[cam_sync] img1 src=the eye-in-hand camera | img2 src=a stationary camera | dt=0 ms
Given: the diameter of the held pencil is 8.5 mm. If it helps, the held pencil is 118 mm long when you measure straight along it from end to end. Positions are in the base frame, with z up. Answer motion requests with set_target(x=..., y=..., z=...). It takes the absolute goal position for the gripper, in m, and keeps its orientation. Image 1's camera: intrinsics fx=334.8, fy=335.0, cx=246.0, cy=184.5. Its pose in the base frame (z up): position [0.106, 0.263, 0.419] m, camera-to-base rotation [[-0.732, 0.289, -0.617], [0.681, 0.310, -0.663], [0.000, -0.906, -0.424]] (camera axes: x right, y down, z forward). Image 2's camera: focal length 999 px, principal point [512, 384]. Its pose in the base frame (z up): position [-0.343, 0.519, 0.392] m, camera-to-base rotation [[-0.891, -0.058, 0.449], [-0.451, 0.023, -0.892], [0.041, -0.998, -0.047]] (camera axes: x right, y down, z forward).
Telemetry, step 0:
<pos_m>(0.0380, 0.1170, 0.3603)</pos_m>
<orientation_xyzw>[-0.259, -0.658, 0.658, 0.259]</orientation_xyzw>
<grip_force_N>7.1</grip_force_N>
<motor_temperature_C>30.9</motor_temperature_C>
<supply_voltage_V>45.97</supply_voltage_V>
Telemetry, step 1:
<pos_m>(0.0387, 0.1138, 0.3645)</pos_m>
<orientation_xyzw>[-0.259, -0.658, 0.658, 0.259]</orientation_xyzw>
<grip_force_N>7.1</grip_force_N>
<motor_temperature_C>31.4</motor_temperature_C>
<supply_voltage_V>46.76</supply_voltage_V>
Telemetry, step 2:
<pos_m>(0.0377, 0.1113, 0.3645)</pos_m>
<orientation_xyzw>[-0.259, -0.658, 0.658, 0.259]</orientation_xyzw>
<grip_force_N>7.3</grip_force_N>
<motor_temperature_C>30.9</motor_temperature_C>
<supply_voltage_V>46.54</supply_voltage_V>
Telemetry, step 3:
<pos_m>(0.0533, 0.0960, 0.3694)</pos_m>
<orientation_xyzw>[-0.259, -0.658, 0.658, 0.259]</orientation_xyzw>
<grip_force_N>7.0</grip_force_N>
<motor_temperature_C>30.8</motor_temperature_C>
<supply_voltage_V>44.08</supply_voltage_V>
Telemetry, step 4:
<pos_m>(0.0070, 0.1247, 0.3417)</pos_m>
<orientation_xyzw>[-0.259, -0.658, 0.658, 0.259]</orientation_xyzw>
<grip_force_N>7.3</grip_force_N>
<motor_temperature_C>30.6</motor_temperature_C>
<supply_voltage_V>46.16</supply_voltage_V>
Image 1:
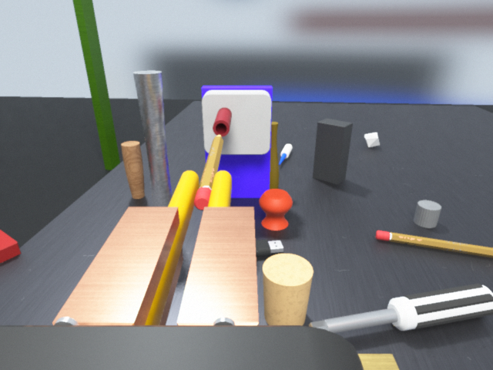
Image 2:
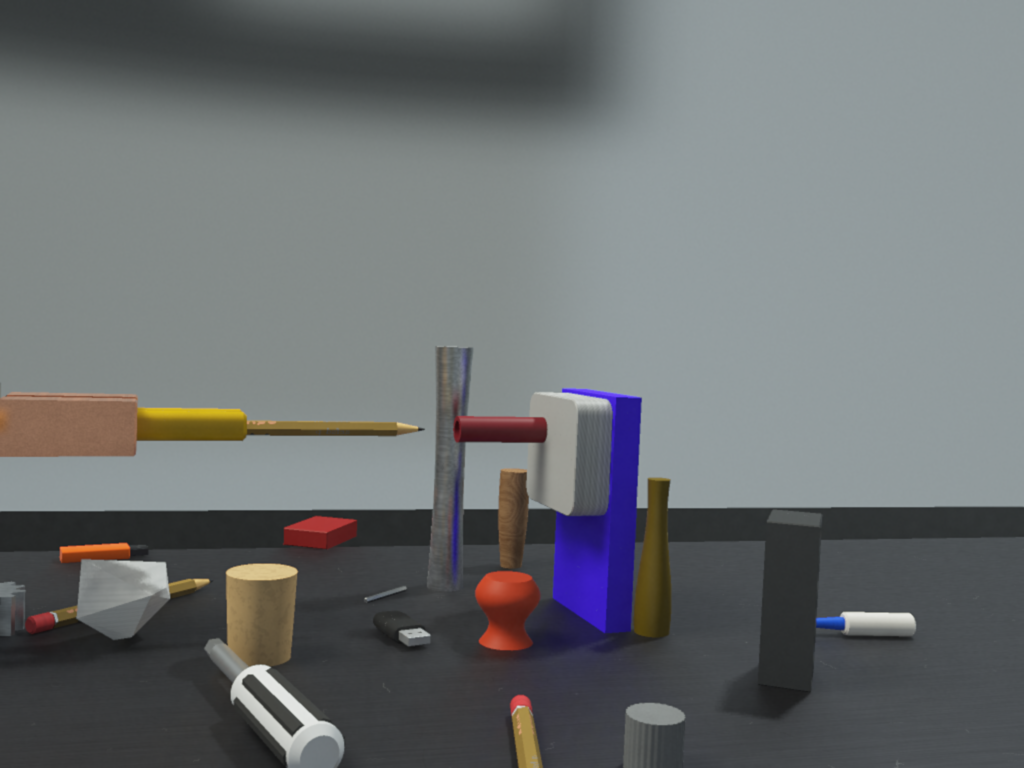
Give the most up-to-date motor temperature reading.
30.6 C
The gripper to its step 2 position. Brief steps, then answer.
Now at (0.0070, 0.1247, 0.3417)
Move by (0.0307, -0.0134, 0.0228)
x: 0.0070 + 0.0307 = 0.0377
y: 0.1247 - 0.0134 = 0.1113
z: 0.3417 + 0.0228 = 0.3645
So: set_target(x=0.0377, y=0.1113, z=0.3645)
